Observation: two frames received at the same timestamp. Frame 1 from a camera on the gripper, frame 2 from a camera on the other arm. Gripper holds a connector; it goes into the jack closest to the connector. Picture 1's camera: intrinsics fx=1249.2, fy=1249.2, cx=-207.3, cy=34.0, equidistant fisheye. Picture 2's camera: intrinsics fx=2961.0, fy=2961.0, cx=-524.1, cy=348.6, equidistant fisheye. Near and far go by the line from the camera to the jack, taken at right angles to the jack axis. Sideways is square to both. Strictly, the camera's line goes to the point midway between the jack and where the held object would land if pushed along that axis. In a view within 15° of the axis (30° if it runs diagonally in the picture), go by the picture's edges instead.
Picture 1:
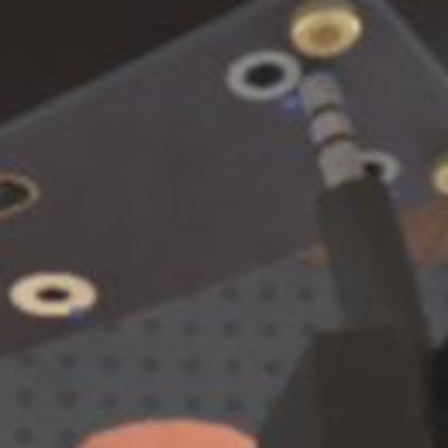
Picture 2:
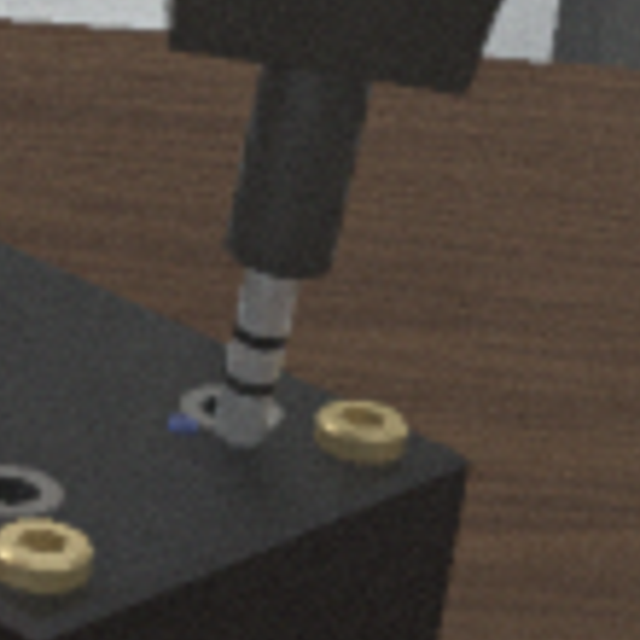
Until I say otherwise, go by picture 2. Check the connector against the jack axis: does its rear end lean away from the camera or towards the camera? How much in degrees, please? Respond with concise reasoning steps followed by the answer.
Leading end at [237, 437]
20 mm back along its center line: [296, 168]
If it were straight, that would be at [273, 151]
The difference has a component of 11.0 px towards the camera
At about 5.24 px/mm, that's 11.0 / 5.24 = 2.1 mm
Its rear end leans asin(2.1 / 20) = 6° that way, so its leading end points away from the camera
=> towards, 6°

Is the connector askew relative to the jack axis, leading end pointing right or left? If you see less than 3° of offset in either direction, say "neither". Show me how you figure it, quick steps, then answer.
Leading end at [237, 437]
20 mm back along its center line: [296, 168]
If it were straight, that would be at [273, 151]
The difference has a component of 25.4 px right
At about 15.74 px/mm, that's 25.4 / 15.74 = 1.6 mm
Its rear end leans asin(1.6 / 20) = 5° that way, so its leading end points left
=> left

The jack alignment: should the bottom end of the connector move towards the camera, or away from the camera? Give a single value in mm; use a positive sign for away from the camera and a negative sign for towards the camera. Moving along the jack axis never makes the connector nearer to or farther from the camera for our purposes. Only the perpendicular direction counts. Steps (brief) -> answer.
Picture 2: leading end at [237, 437], jack at [230, 409]
Picture 1: leading end at [315, 80], jack at [264, 75]
Let g be the gap along the axis, d the offset away from picture 2's camera, and s the offset to the right in picture 2
s ≈ 0.7 mm
In picture 2 it looks -1.8 mm out along the axis: 0.91 g + 0.41 d = -1.8
In picture 1 it looks 4.9 mm across the axis (right is positive): -0.91 d + 0.41 s = 4.9
Solving: g = 0.3 mm, d = -5.1 mm
=> 5.1
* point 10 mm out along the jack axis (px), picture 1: [274, 163]
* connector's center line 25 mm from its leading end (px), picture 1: [382, 307]
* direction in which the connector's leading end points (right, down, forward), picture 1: [0.02, -0.73, 0.69]
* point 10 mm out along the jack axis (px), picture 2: [248, 272]
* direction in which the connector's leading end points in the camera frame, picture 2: [-0.06, 0.85, 0.52]
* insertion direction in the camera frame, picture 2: [-0.02, 0.91, 0.41]
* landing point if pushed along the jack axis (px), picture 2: [236, 441]
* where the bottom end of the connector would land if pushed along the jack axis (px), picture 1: [315, 78]
